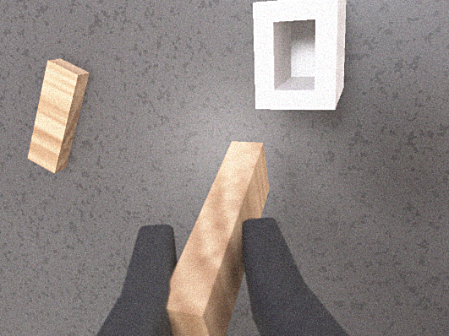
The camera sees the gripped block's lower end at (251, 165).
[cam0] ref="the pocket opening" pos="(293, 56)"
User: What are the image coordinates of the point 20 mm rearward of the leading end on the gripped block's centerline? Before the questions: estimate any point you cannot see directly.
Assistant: (230, 222)
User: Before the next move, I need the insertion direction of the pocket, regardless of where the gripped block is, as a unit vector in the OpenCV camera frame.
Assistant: [0.36, -0.27, 0.89]
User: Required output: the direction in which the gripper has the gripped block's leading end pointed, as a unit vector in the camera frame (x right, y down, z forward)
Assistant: [0.32, -0.60, 0.73]
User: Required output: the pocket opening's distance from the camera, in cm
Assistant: 11.7 cm
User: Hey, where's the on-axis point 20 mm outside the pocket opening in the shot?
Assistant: (279, 64)
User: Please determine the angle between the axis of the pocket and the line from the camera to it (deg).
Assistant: 10
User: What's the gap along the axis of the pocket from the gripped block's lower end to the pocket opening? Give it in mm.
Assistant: Unclear when looking along the axis: roughly 3 to 16 mm. A look from the side would settle it.
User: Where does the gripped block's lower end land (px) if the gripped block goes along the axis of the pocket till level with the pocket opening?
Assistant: (262, 151)
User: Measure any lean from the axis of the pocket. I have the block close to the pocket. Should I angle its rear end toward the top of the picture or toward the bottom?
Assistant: Top
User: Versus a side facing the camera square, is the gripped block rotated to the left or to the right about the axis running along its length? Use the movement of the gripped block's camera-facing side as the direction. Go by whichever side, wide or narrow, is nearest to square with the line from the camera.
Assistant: left
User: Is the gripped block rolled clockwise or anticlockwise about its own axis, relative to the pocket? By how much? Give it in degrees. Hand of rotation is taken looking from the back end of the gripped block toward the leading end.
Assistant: 0°
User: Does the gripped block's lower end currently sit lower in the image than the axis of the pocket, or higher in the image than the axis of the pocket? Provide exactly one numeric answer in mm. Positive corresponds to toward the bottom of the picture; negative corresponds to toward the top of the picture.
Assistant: 27
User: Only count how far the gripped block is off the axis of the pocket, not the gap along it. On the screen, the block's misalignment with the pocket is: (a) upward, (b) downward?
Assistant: (b) downward
